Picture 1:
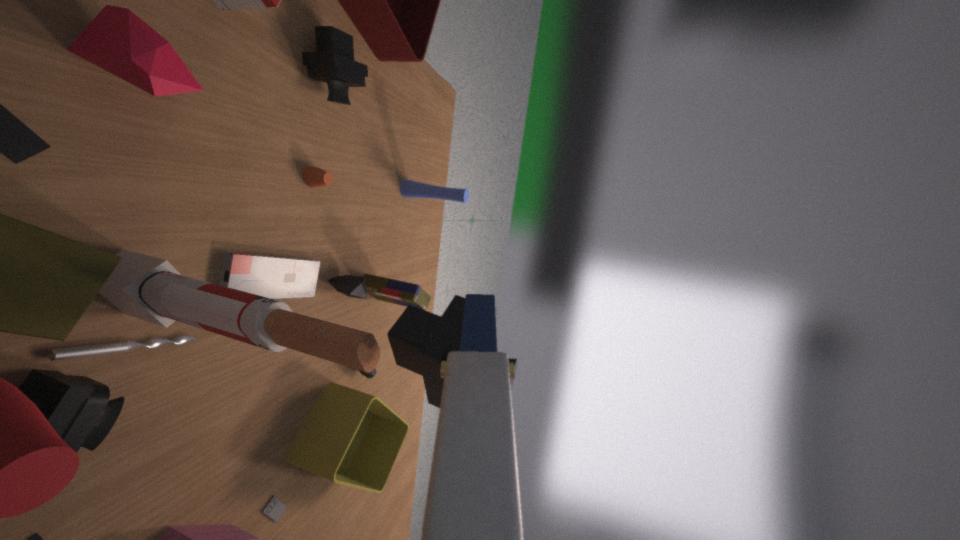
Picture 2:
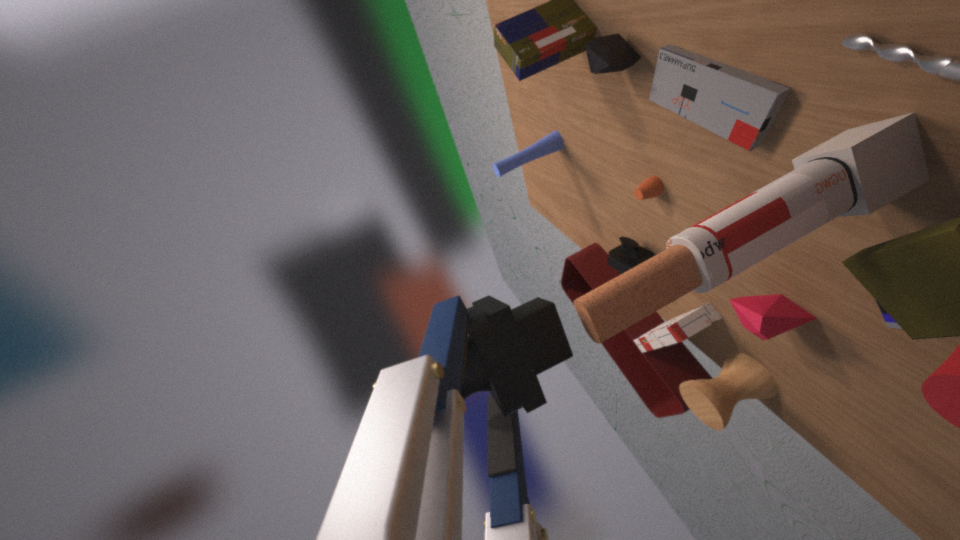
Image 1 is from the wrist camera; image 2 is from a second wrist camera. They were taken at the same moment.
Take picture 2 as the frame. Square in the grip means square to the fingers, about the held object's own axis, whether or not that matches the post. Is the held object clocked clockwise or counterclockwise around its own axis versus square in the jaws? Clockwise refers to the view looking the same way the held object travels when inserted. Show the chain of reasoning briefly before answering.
Across its leading end, its midline runs from (545, 299) to (564, 351)
Square in the fingers, that would run from (549, 301) to (560, 348)
So it's rolled about 16° counterclockwise
=> counterclockwise

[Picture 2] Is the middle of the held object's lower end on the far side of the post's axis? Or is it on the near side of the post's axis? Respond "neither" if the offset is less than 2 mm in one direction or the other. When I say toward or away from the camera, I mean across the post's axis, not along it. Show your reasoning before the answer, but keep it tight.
Picture 2: leading end at (555, 325), post at (586, 321)
Picture 1: leading end at (402, 335), post at (369, 353)
Let g be the gap along the axis, d the offset away from picture 2's camera, and s the offset downward in picture 2
s ≈ -5.8 mm
In picture 2 it looks 14.3 mm out along the axis: 0.95 g + 0.3 d + 0.01 s = 14.3
In picture 1 it looks -13.1 mm across the axis (down is positive): -1.0 d - 0.03 s = -13.1
Solving: g = 10.9 mm, d = 13.3 mm
=> far side

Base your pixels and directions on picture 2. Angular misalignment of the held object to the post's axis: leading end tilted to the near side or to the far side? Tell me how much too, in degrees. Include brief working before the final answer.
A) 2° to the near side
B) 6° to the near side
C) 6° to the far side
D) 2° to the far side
If it were straight, the held object would be seen about 77° from end-on
It's seen about 71° from end-on
Its rear end leans 77 - 71 = 6° to the near side, so its leading end points to the far side
=> C

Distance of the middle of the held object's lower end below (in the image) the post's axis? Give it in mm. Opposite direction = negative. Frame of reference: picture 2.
-5.8
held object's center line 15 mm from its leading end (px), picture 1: (428, 345)
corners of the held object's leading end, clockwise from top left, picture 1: (409, 303), (416, 336), (396, 365), (386, 333)
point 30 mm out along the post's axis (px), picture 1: (423, 368)
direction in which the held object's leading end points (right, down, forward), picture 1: [-0.92, -0.30, 0.26]
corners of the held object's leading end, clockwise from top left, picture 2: (537, 296), (554, 302), (574, 357), (555, 345)
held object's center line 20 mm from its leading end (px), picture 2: (520, 342)
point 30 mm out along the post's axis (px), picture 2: (531, 353)
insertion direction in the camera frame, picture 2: [0.88, -0.46, 0.11]
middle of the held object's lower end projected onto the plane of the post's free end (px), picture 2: (573, 315)
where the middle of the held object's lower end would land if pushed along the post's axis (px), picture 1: (384, 330)
